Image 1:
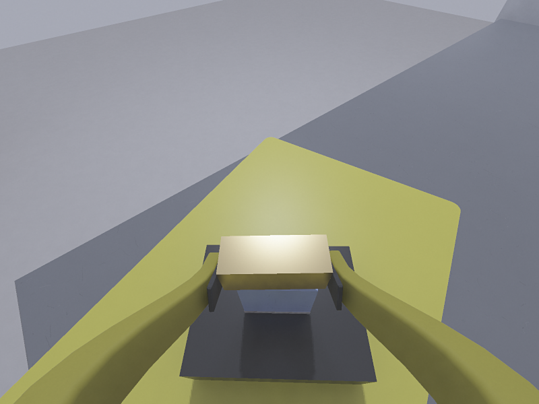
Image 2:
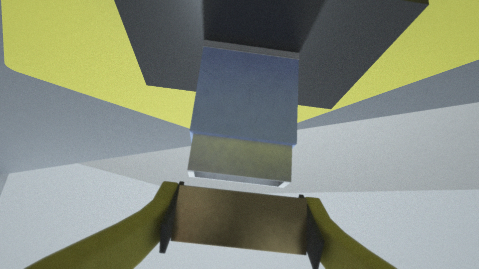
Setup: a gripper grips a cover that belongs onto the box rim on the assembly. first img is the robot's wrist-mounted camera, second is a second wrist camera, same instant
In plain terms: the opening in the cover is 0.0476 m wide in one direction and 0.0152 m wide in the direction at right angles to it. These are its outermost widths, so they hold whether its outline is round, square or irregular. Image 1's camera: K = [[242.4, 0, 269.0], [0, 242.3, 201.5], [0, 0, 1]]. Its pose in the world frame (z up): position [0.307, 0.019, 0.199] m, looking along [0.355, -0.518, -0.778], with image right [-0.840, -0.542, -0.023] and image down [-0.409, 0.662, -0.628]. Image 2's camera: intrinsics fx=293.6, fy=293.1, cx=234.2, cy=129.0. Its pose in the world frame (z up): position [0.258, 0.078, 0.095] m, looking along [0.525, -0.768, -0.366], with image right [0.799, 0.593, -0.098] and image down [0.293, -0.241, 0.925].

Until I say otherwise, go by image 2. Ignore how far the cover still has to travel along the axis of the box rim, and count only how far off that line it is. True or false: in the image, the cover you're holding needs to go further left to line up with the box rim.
True

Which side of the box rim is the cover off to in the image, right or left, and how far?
Right, 2.3 mm

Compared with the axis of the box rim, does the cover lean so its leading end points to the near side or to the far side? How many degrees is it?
1 degree to the far side

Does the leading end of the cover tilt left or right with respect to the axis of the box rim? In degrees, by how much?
0 degrees

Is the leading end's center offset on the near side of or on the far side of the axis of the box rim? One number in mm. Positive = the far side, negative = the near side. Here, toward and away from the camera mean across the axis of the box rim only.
-7.7
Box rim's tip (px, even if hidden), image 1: [277, 264]
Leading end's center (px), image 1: [274, 271]
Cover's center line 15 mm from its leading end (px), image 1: [274, 259]
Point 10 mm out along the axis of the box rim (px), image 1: [277, 256]
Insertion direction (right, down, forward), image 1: [0.02, 0.63, 0.78]
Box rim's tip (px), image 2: [238, 179]
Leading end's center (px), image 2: [241, 195]
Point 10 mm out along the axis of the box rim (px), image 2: [236, 200]
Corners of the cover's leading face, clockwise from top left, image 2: [179, 184], [306, 198], [294, 204], [184, 192]
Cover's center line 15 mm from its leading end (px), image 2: [238, 231]
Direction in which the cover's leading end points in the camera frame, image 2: [0.10, -0.92, 0.38]
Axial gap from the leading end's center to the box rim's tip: 8.5 mm
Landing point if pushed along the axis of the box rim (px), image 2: [243, 176]
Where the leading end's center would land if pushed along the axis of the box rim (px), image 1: [274, 277]
